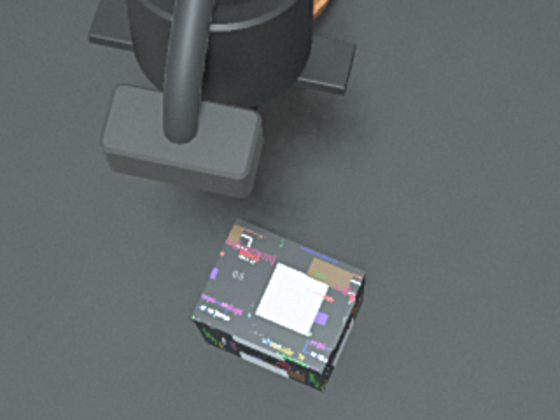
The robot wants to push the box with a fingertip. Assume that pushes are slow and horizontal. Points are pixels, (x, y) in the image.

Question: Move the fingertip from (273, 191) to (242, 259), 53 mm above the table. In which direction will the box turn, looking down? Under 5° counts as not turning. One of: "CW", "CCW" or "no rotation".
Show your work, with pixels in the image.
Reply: In the image, it goes mostly down.
The center of mass is at (282, 309). Projected to the push's height, it's at (280, 303).
The push's line passes left of the center of mass.
Pushing down, left of the center of mass, turns it counterclockwise.
Answer: CCW
